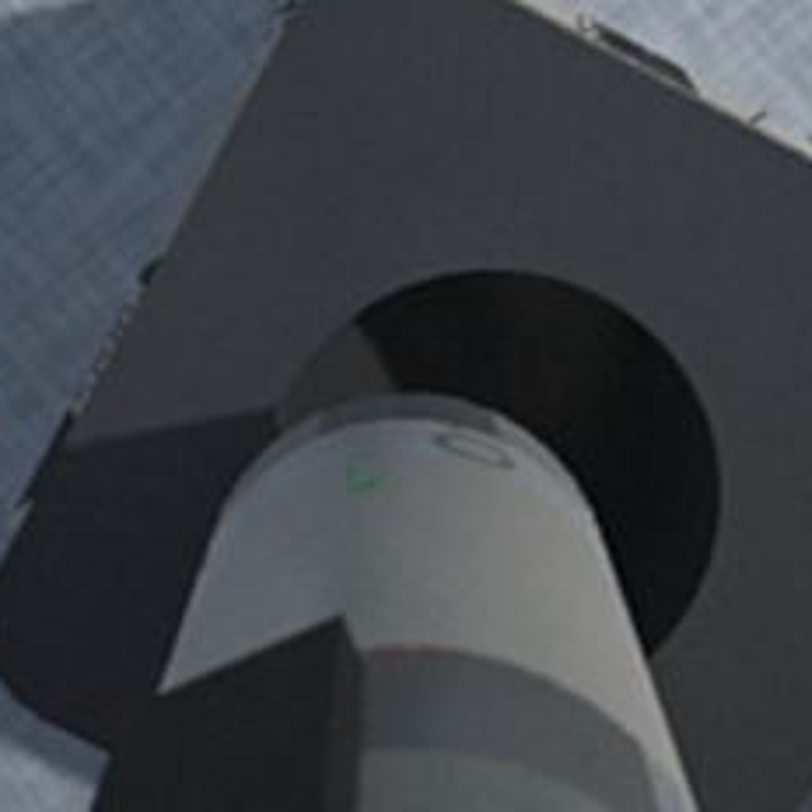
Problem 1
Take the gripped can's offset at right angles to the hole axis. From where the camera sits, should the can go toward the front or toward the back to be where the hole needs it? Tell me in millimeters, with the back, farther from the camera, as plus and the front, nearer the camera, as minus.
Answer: -7 mm
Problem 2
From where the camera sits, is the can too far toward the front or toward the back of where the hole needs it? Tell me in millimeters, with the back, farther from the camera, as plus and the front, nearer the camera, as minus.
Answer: +7 mm
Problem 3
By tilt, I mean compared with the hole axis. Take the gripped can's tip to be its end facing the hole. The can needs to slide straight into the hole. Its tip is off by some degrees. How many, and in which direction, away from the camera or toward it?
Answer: 3 degrees, away from the camera.
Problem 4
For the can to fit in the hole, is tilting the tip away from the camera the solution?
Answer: No
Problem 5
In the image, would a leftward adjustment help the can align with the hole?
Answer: No
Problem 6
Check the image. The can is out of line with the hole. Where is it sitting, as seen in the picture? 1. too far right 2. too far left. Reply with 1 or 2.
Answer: 2
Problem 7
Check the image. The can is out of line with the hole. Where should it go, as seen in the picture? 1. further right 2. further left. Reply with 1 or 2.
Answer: 1
